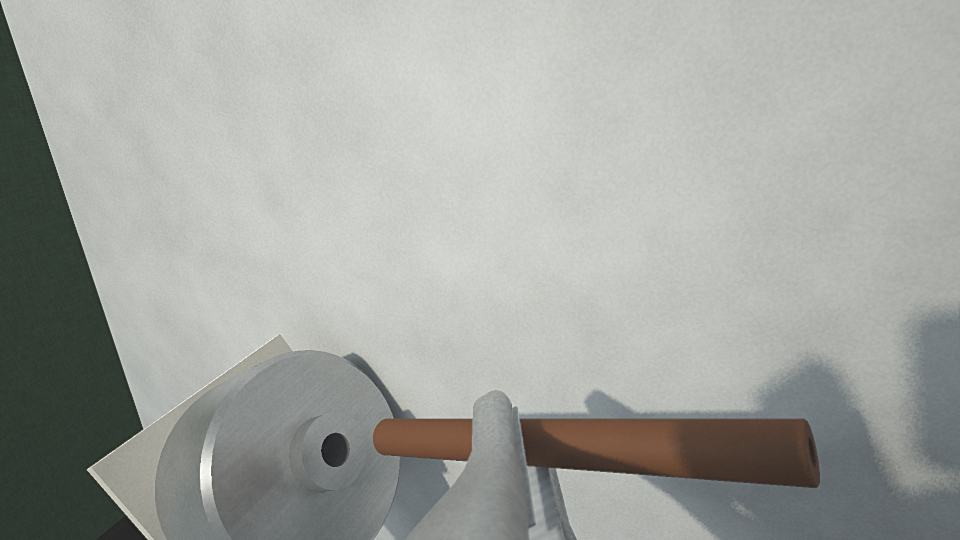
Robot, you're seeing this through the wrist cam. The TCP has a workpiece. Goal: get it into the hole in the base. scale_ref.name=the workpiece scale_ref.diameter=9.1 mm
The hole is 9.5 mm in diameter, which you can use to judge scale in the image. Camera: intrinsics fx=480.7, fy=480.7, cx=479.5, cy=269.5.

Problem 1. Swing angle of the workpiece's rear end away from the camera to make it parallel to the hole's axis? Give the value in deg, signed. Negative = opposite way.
1.2
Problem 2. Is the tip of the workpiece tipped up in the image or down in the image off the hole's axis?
Up
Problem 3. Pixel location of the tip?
[387, 436]
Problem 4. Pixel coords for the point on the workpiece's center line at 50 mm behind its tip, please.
[548, 442]
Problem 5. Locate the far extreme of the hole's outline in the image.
[349, 446]
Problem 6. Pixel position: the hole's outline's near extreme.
[321, 453]
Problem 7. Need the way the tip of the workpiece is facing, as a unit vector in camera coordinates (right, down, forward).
[-0.75, 0.19, 0.63]
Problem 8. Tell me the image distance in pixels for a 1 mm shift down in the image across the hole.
3.6
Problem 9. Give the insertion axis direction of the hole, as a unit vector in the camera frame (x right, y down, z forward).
[-0.74, 0.36, 0.57]
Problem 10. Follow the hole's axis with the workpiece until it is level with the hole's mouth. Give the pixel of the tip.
[335, 449]
